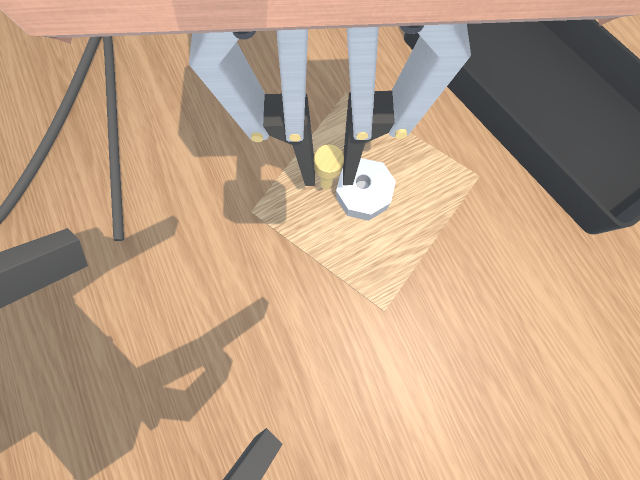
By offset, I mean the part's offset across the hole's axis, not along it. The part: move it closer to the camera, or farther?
Farther
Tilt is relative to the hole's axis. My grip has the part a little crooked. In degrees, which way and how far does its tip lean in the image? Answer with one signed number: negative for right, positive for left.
5°
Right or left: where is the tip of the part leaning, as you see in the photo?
left
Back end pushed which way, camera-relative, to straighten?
Toward the camera.
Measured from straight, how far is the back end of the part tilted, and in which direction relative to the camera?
4°, away from the camera
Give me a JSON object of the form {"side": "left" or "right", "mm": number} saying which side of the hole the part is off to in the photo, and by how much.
{"side": "left", "mm": 23.9}
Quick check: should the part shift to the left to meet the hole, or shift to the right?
It should shift to the right.
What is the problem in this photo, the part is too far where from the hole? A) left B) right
A
